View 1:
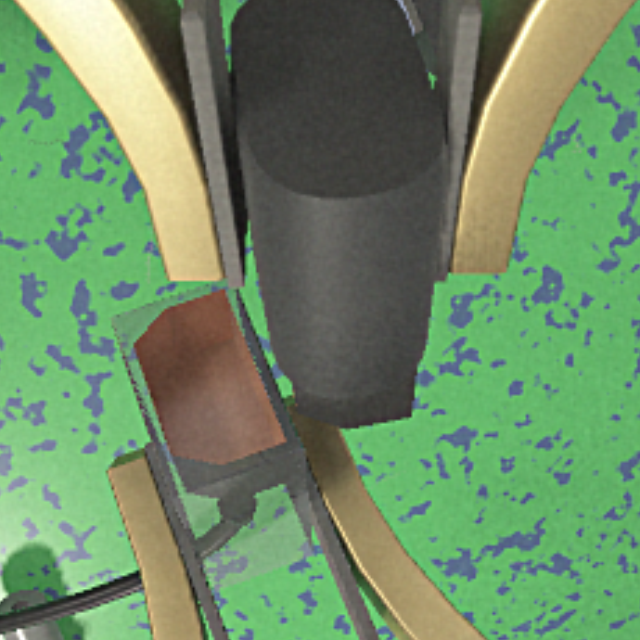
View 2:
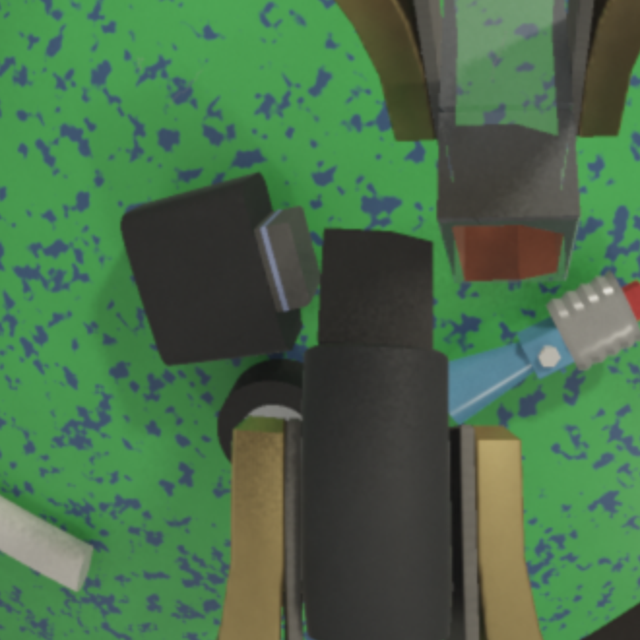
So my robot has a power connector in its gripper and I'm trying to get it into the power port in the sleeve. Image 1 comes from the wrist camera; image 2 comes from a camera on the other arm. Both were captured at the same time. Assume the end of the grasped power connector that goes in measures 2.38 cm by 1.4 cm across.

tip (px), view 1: (338, 348)
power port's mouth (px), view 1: (202, 380)
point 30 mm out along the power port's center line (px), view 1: (169, 257)
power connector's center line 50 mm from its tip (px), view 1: (332, 77)
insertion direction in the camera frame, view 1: [-0.02, 0.49, 0.87]
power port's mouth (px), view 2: (509, 255)
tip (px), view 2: (379, 256)
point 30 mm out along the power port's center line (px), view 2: (515, 470)
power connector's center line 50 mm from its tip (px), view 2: (378, 620)
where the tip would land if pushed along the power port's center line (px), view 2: (379, 252)
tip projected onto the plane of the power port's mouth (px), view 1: (338, 350)

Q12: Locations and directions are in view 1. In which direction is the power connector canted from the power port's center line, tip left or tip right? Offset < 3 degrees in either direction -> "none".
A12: none

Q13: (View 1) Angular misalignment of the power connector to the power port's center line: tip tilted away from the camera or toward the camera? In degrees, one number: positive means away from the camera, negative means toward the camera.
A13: -2.2

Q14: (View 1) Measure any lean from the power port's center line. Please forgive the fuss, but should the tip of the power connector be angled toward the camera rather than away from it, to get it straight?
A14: No

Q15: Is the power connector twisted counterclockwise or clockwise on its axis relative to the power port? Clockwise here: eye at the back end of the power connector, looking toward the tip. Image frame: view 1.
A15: clockwise

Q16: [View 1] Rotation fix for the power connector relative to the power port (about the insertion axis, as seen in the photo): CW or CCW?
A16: CCW

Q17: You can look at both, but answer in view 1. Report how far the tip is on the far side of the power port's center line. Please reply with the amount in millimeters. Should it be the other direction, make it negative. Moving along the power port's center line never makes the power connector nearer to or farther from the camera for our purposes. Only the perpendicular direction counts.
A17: 2

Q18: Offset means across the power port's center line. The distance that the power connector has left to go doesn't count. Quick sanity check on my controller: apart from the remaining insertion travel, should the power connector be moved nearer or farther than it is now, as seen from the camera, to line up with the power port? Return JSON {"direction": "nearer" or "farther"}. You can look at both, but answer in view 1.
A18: {"direction": "nearer"}

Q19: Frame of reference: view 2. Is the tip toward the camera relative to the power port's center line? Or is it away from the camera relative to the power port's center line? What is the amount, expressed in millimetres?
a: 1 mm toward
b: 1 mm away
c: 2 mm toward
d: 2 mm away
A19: a

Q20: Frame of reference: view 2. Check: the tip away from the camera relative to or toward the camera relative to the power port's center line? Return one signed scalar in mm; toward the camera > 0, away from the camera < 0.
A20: 1
